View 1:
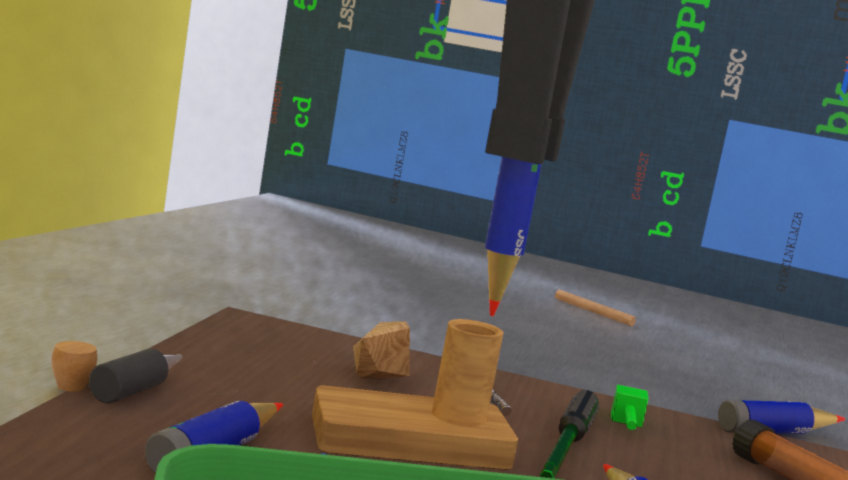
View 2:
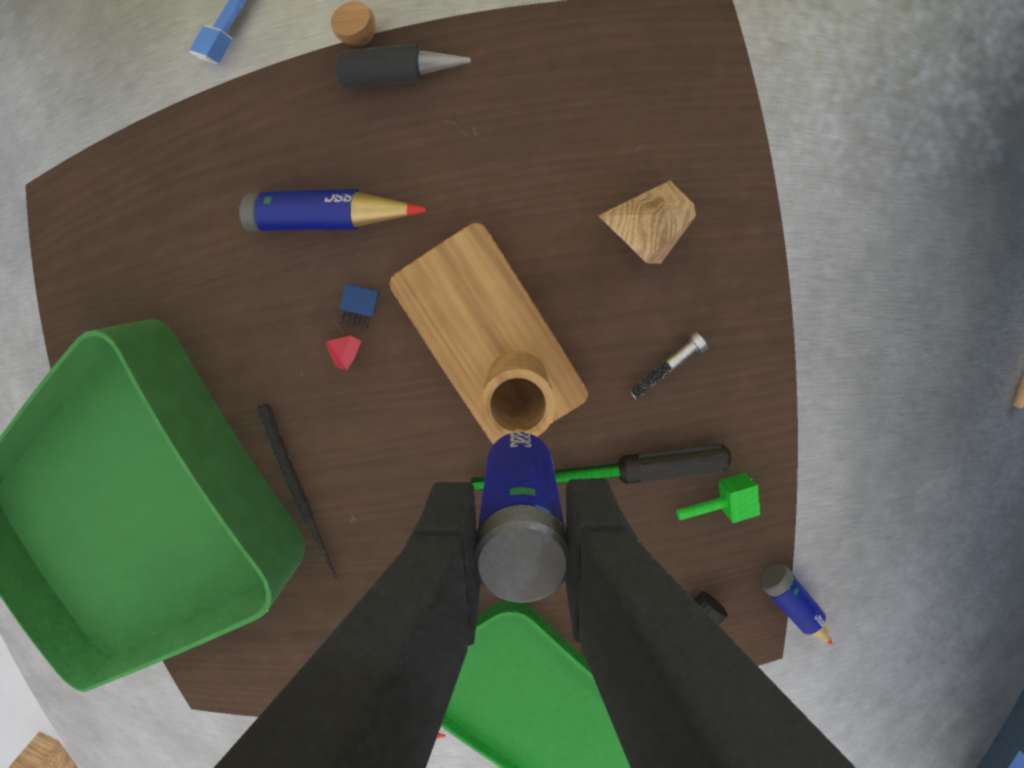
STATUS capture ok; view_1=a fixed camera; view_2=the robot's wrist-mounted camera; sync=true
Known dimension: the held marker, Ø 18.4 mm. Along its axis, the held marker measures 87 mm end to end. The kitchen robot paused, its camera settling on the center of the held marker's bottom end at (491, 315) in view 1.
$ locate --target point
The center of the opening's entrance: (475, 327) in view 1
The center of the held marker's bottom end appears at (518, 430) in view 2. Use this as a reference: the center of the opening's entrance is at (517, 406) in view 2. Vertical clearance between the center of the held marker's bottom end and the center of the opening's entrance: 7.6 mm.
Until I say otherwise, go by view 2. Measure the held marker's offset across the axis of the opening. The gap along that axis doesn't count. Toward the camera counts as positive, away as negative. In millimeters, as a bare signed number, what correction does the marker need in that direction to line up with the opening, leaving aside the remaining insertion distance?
6.5

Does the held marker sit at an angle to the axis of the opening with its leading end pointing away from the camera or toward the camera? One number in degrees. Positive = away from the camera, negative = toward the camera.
0

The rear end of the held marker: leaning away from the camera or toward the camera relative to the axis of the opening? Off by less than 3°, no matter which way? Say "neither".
neither

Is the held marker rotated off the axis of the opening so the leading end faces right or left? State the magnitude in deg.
0°

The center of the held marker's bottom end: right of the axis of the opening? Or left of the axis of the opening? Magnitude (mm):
0.0 mm
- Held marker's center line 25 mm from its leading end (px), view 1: (501, 264)
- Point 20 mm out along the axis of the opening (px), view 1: (483, 287)
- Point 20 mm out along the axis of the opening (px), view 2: (518, 421)
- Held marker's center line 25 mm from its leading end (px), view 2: (519, 455)
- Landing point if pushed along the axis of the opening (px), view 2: (518, 423)
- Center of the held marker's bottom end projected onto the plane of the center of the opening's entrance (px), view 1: (488, 331)
